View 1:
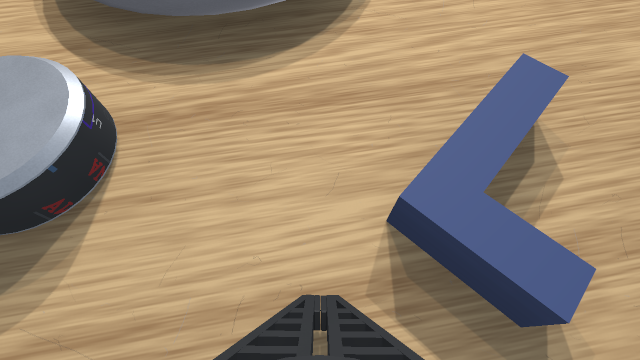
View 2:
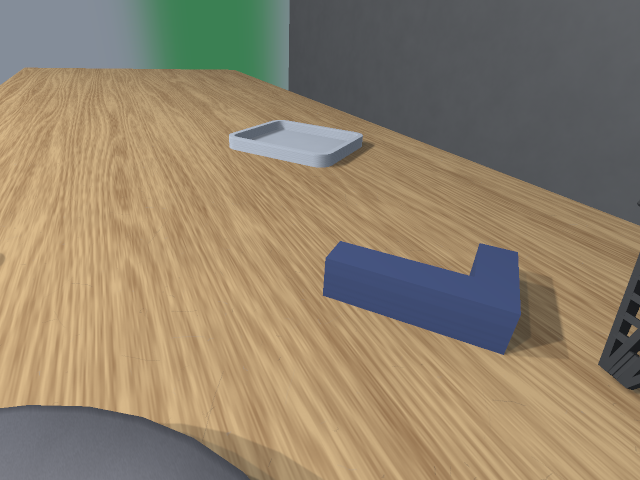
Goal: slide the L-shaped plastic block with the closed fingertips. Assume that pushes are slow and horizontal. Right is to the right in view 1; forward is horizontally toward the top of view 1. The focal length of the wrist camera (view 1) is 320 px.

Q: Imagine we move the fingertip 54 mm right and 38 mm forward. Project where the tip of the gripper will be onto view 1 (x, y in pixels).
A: (437, 215)

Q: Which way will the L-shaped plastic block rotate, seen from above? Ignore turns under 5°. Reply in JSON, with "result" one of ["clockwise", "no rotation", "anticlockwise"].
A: {"result": "no rotation"}
